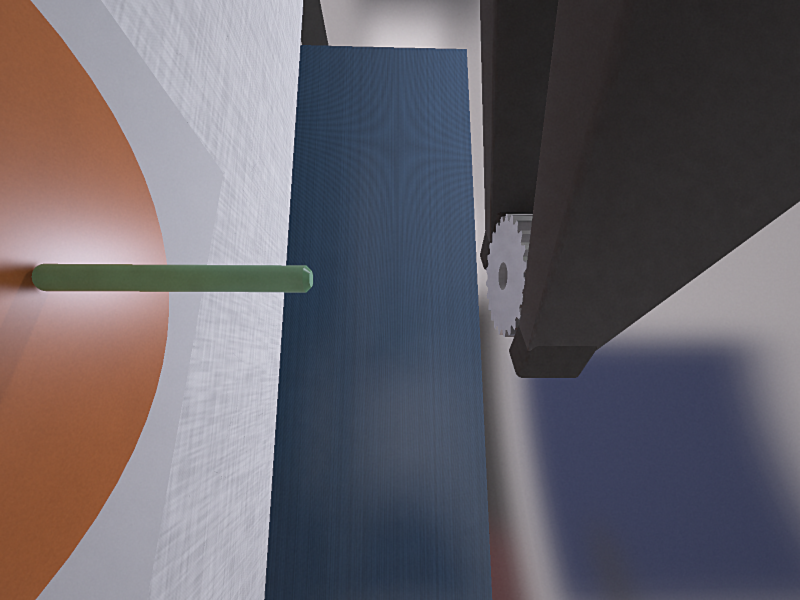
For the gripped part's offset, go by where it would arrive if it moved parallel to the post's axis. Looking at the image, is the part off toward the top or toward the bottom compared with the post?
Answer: It's off toward the top of the image.
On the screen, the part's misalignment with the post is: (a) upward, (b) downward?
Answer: (a) upward
